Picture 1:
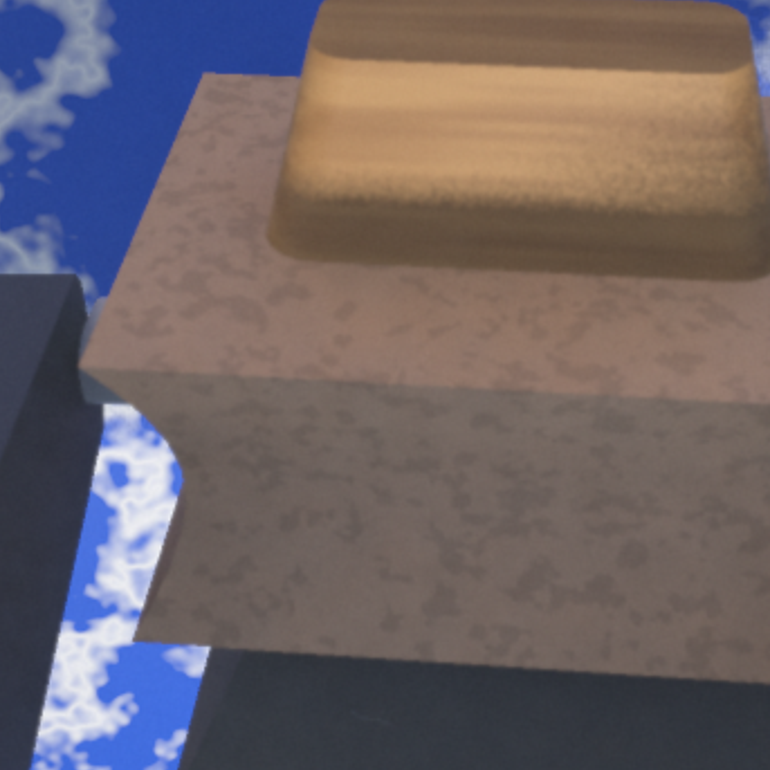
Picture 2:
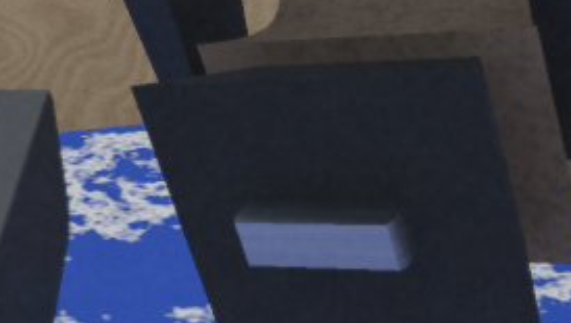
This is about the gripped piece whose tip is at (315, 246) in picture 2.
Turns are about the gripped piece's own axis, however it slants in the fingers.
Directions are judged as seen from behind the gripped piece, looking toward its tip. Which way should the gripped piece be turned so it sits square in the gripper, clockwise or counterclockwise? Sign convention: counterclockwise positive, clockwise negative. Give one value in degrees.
4.8

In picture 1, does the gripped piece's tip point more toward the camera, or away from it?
Away

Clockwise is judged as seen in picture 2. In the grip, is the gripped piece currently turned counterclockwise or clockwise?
Counterclockwise

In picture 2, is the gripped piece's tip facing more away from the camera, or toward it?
Toward
